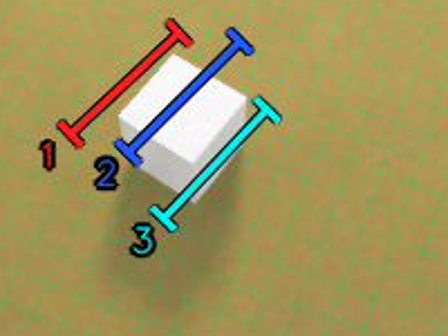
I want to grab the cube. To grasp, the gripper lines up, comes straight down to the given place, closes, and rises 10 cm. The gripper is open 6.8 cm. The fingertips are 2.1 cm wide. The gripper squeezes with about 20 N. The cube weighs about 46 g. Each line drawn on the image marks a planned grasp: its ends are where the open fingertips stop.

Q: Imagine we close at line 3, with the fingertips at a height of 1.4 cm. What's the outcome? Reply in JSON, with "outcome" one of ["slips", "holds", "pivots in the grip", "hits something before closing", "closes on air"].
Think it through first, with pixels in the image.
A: Open fingertips: [163, 218] and [266, 109]
Way in: clear.
The fingers overlap it by 2.3 cm from their tips.
Width at the pads: 3.7 cm
Once gripped, the pads press on it head-on.
Weight: about 46 g
Center of mass: [184, 130], 1.6 cm horizontally from the middle of where it's gripped
The pads can hold that.
Answer: {"outcome": "holds"}
